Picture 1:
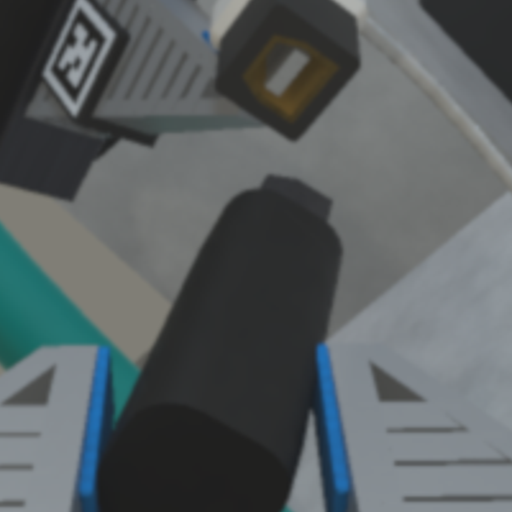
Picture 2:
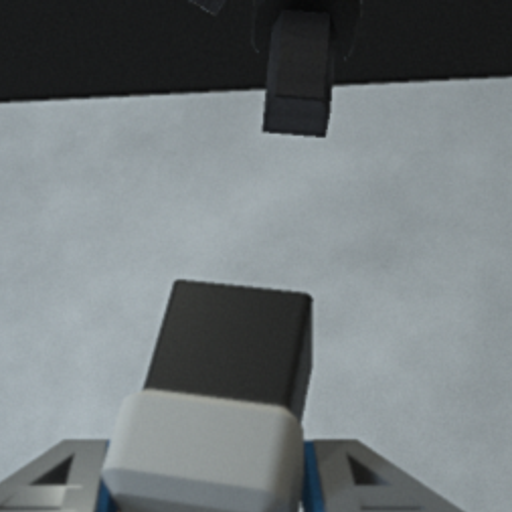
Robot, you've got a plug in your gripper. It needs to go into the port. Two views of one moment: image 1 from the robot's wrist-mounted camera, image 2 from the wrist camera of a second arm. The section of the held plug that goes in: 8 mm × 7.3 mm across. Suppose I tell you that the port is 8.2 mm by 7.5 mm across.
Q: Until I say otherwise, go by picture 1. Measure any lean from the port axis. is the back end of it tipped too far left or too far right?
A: left
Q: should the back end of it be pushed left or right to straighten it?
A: right
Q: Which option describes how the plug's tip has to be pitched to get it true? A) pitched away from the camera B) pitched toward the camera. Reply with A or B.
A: B
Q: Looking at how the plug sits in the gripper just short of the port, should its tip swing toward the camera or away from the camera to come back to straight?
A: Its tip should swing 11° toward the camera.
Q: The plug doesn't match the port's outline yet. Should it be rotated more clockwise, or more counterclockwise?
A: It should be rotated more clockwise.
